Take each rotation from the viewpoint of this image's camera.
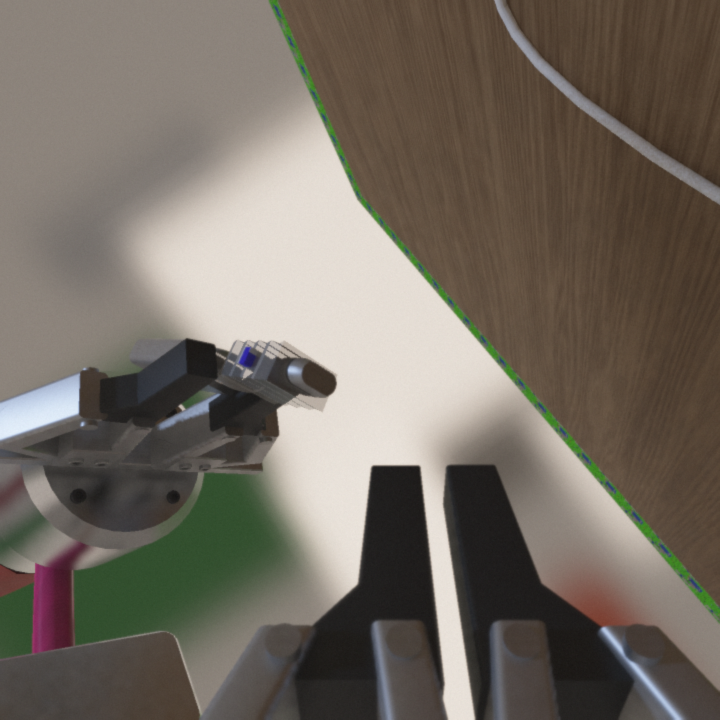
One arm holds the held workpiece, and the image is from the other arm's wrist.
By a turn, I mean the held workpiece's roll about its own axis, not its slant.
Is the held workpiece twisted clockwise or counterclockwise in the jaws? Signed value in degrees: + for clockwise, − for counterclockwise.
17
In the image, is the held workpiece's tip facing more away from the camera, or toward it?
Toward
